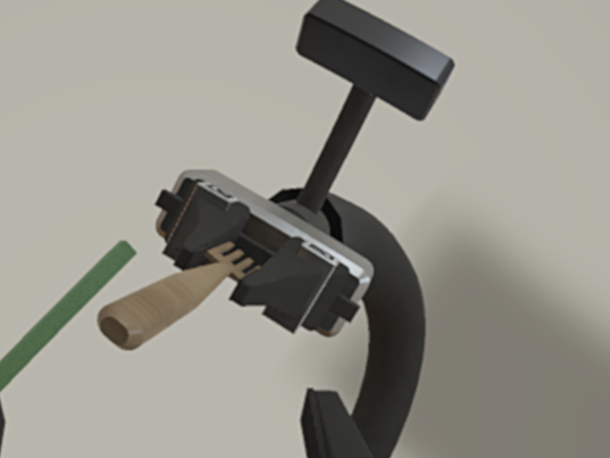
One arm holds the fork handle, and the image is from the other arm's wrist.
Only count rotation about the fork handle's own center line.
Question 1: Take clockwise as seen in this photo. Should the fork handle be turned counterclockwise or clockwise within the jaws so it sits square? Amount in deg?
Counterclockwise, 10 degrees

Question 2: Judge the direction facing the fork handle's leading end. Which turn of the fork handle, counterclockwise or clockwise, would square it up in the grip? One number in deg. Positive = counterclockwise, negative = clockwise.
10
